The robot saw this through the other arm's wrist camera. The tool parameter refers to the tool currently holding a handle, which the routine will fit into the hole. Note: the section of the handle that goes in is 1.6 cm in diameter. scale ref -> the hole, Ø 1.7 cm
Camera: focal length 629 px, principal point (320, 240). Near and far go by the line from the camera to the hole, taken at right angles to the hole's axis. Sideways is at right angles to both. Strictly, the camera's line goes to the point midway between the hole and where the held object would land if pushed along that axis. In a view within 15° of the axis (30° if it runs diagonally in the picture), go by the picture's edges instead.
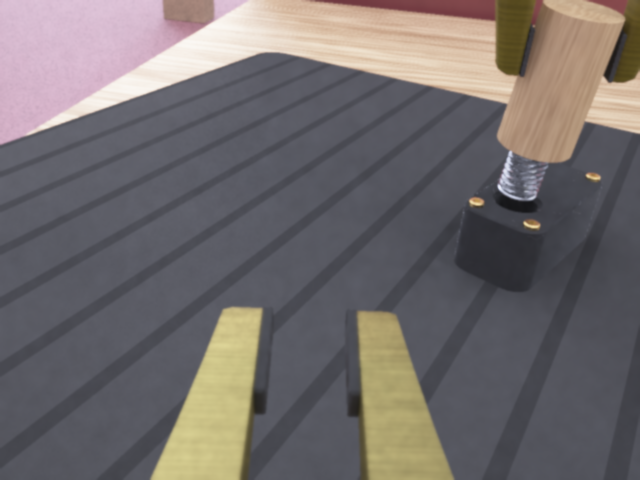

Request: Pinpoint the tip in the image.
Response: (516, 191)
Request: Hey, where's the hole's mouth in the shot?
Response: (517, 200)
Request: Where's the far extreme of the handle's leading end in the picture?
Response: (518, 183)
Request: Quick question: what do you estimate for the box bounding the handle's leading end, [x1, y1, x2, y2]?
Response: [498, 181, 534, 201]
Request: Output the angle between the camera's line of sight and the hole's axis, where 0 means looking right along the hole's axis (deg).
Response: 64.5
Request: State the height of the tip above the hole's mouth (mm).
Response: 4
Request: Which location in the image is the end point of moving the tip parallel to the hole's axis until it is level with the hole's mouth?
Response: (514, 199)
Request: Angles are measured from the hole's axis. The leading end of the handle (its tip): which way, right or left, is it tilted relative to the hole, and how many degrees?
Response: Left, 5.3°
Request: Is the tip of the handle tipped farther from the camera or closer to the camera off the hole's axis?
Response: Farther
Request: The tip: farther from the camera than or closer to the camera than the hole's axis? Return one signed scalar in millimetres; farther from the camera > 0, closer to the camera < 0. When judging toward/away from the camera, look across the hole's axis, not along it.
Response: 1
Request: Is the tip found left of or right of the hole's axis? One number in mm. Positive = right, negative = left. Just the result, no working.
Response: -1
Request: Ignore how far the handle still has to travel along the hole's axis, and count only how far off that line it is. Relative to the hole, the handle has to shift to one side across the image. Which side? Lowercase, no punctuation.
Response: right
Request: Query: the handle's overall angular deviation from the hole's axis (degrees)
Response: 6.1
